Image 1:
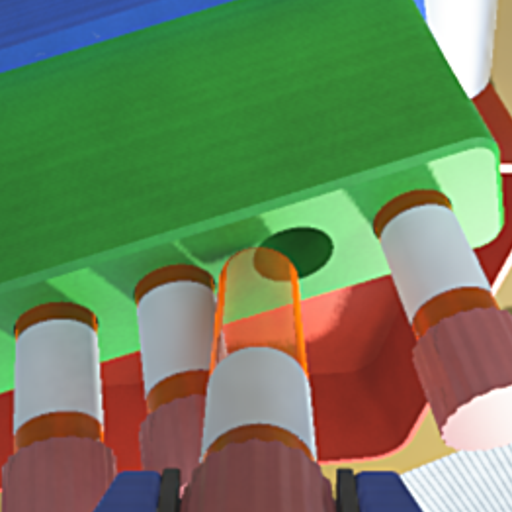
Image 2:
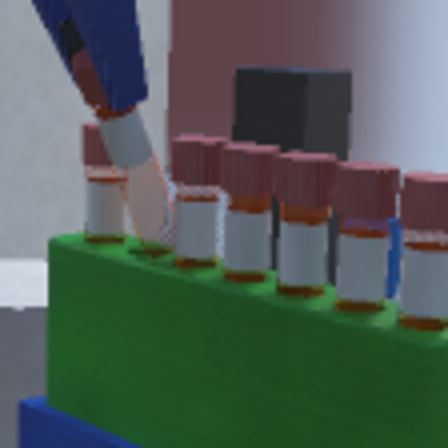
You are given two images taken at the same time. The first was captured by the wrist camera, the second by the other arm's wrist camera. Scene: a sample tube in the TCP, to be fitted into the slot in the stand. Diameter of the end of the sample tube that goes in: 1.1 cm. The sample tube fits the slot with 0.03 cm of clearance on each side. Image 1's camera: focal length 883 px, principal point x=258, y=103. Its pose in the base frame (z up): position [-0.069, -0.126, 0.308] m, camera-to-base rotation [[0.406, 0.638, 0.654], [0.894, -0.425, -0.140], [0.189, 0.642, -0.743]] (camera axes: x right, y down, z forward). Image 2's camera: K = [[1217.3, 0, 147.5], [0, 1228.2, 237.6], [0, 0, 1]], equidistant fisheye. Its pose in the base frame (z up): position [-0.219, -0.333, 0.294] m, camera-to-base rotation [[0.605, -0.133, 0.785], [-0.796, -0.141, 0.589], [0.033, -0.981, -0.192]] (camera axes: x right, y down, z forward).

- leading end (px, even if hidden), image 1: x=258, y=281
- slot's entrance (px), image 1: x=293, y=254
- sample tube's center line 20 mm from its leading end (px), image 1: x=258, y=358
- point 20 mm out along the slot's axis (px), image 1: x=329, y=380
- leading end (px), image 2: x=163, y=245
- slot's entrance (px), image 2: x=148, y=251
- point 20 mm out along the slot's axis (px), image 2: x=150, y=174
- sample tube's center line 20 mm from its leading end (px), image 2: x=141, y=180
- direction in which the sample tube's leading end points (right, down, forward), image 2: [0.28, 0.80, 0.52]
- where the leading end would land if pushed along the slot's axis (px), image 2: x=163, y=255
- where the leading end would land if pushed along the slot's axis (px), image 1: x=255, y=267

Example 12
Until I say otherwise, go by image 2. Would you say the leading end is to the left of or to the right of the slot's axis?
right

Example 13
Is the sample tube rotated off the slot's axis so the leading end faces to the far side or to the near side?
far side

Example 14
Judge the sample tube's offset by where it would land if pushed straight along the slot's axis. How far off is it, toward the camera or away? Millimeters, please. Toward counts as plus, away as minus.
+4.1 mm

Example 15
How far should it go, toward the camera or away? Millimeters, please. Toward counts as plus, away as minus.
-4.1 mm

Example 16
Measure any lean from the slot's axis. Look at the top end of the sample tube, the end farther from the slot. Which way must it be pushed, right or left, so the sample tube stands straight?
Right

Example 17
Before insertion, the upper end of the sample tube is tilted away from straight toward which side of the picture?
Left
